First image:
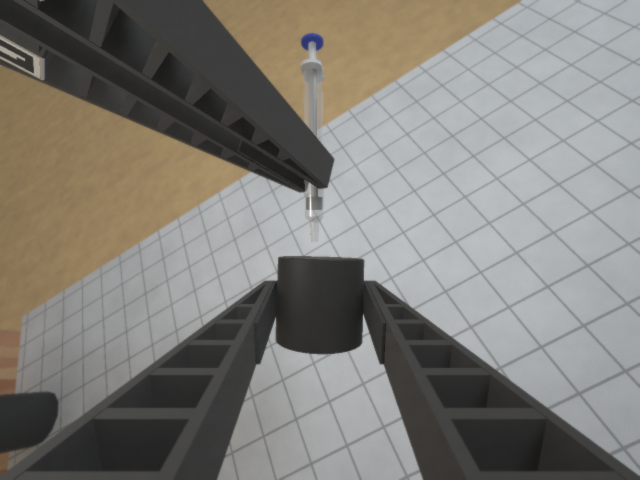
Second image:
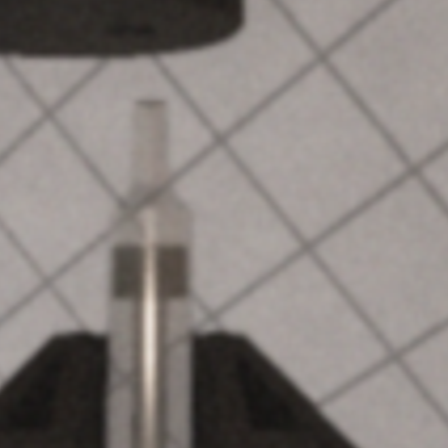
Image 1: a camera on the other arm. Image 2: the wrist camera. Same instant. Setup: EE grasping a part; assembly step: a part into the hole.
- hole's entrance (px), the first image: (311, 257)
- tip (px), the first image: (314, 241)
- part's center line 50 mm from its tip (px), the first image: (313, 144)
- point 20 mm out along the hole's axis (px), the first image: (312, 217)
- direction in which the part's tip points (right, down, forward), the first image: [0.01, 1.00, 0.01]
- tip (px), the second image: (150, 102)
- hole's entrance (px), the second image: (130, 30)
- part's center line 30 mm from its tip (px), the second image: (149, 363)
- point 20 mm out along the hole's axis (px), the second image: (129, 206)
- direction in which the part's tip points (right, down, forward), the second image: [0.00, -0.99, 0.14]
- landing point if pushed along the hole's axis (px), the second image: (151, 37)
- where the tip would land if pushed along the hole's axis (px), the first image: (314, 256)
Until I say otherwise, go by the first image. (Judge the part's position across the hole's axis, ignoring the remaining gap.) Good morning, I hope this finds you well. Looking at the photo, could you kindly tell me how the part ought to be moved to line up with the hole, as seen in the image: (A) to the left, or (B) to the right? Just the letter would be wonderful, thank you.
A
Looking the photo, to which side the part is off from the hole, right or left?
Right
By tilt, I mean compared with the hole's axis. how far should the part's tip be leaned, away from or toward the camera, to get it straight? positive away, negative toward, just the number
-2°
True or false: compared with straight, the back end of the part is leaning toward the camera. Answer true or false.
true
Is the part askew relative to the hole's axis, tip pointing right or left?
right
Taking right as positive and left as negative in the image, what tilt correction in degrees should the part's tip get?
-2°
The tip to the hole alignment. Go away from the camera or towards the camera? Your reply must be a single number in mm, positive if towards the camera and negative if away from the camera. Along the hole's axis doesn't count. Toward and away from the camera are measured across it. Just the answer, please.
+4.4
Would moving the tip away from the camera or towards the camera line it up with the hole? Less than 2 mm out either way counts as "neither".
towards
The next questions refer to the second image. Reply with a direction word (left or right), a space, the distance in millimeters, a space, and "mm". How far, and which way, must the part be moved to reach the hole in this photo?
left 2.3 mm
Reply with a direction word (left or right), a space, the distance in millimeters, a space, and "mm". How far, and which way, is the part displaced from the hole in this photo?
right 2.3 mm
